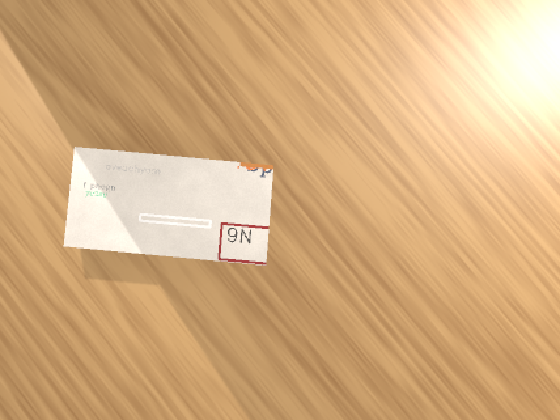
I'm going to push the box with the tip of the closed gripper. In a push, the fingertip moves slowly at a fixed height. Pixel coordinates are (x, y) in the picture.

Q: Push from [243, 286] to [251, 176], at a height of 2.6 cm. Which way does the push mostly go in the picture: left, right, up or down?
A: up

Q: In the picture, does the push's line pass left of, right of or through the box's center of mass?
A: Right of it

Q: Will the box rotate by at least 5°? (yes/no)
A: yes
